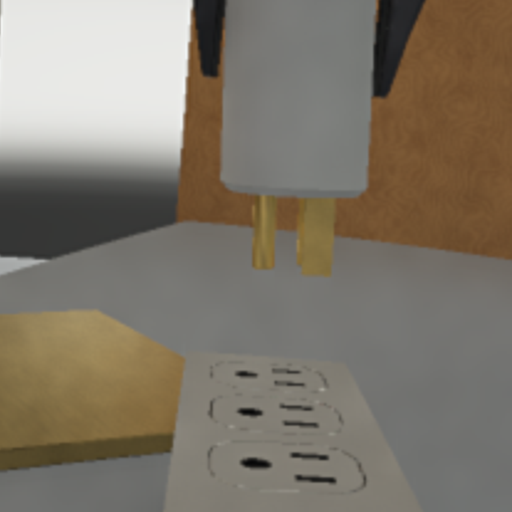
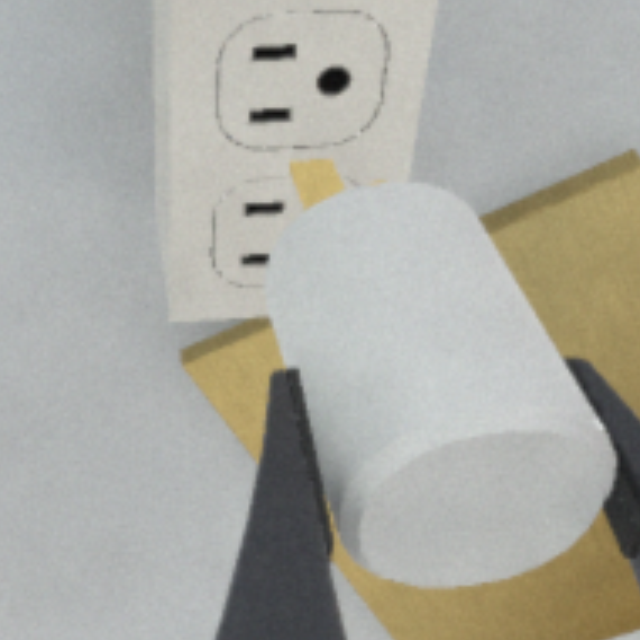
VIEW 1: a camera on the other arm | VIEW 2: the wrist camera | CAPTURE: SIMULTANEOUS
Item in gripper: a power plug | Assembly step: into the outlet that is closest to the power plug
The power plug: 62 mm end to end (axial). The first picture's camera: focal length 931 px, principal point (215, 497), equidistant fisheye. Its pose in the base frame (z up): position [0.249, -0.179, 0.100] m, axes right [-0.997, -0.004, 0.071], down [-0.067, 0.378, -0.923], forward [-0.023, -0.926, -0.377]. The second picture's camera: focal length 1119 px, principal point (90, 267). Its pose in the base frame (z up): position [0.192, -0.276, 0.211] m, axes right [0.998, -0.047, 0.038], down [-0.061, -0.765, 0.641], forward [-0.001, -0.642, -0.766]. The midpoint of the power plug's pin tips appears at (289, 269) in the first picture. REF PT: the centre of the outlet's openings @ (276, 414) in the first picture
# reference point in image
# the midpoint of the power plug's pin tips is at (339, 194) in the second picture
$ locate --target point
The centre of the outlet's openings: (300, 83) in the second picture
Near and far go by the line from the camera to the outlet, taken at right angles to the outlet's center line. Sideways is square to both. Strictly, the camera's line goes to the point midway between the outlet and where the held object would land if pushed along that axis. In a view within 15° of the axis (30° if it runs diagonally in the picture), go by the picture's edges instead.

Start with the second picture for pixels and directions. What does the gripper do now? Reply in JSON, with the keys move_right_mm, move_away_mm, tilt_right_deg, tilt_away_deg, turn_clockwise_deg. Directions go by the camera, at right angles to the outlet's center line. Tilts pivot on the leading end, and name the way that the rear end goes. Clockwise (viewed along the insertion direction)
{"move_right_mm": 0.1, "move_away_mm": -0.1, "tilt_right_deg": -3, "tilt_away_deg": 1, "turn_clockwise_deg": 0}
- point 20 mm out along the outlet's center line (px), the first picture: (284, 327)
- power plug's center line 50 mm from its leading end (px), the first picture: (299, 40)
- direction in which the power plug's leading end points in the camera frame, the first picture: [-0.03, 0.92, 0.40]
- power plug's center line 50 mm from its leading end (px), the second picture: (445, 432)
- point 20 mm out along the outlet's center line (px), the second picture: (323, 146)
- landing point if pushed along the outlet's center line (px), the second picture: (300, 83)
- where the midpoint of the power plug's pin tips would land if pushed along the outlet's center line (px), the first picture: (276, 413)
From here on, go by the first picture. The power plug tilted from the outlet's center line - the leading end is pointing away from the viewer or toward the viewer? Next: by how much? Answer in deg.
away, 2 degrees
